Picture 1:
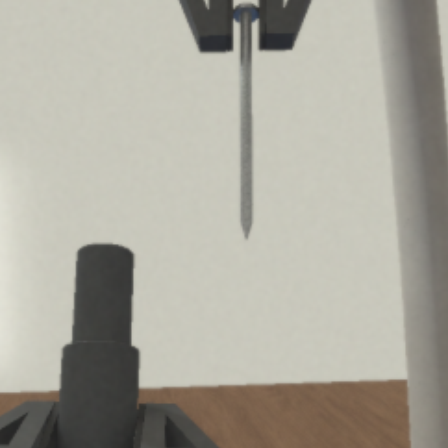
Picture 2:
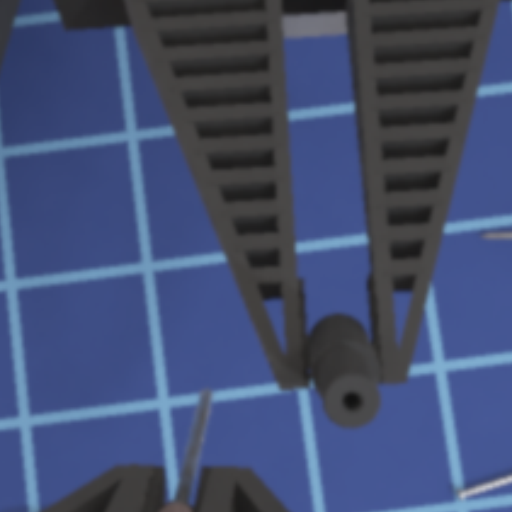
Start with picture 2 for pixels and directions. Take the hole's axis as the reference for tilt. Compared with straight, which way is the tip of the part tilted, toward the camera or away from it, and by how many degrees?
Toward the camera, 3°
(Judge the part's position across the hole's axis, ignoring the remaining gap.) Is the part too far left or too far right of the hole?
left
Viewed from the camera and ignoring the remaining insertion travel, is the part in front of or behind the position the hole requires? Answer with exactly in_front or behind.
in_front
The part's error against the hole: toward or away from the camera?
Toward
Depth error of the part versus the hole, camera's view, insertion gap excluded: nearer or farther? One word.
nearer
